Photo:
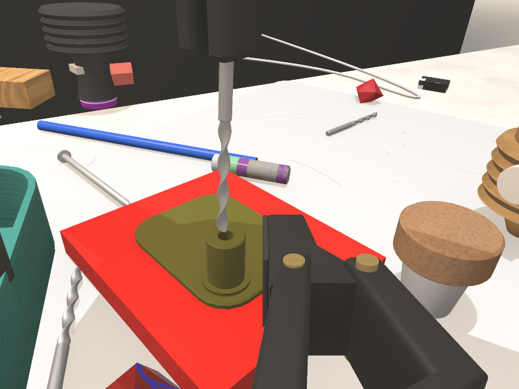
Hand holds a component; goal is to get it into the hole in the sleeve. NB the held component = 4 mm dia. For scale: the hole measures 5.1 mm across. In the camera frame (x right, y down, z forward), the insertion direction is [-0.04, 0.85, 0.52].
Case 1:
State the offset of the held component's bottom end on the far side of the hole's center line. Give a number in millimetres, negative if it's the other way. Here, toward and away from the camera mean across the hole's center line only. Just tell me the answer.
3

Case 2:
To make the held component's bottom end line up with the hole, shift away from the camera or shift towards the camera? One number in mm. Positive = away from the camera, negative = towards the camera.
-3

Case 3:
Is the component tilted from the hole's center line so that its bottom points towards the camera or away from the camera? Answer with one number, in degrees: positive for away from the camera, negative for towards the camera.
-8

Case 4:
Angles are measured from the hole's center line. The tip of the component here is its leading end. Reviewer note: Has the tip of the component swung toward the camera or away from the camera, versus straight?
The tip has swung 8° toward the camera.

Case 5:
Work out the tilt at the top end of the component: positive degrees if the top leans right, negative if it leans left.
+2°
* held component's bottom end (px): (222, 229)
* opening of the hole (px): (225, 235)
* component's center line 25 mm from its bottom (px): (224, 155)
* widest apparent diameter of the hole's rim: 16 px
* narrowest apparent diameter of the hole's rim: 10 px
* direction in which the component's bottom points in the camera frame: [-0.06, 0.92, 0.39]
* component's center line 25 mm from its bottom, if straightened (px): (220, 160)
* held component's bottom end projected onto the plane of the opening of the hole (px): (222, 230)
